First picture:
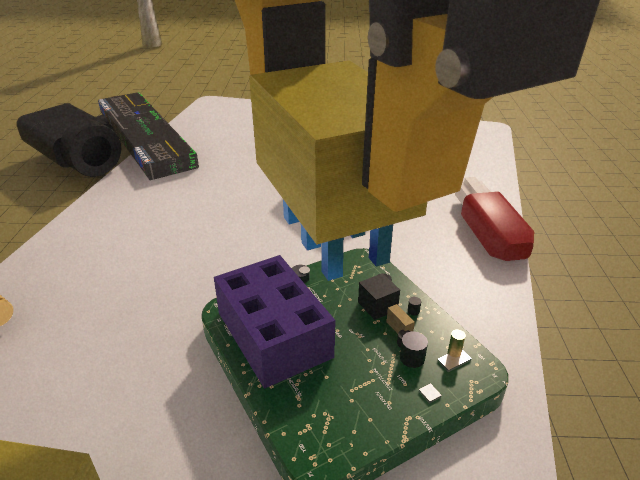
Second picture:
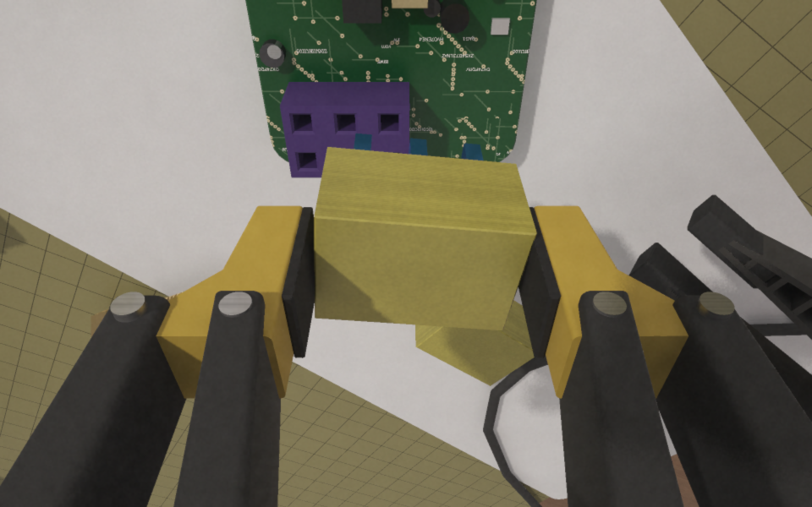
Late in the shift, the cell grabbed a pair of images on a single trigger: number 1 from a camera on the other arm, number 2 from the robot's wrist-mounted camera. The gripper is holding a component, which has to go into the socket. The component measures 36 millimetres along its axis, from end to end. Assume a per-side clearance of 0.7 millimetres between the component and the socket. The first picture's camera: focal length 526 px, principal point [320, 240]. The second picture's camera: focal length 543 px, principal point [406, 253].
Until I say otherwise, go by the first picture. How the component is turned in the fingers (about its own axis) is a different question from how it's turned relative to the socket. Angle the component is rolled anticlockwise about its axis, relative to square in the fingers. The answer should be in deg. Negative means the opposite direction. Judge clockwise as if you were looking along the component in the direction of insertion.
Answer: -6.1
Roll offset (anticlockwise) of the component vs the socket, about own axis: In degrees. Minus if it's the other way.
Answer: -6.1
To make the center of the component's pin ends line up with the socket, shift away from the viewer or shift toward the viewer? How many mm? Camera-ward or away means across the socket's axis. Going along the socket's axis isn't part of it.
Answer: Away, 11.8 mm
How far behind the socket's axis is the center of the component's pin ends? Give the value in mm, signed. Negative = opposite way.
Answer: -11.8
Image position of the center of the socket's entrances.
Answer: [271, 297]
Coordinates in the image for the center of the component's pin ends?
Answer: [333, 238]
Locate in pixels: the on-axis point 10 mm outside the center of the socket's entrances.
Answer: [269, 270]
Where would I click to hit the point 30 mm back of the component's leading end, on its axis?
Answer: [335, 123]
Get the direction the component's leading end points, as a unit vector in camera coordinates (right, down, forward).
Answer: [0.01, 0.81, 0.59]
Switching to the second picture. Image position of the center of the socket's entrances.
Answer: [347, 143]
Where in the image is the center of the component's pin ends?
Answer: [414, 168]
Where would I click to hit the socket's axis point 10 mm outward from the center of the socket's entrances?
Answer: [344, 162]
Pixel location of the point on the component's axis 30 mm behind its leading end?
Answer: [417, 255]
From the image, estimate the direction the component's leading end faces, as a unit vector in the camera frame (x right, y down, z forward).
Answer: [-0.01, -0.66, 0.75]
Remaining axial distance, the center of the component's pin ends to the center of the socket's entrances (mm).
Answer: 29.0 mm
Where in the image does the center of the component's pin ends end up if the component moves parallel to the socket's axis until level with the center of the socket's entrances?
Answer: [412, 111]
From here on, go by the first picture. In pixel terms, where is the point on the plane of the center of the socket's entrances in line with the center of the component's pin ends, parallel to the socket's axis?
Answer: [331, 324]
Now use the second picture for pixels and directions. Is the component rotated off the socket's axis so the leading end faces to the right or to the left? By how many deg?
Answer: Left, 0.4 degrees
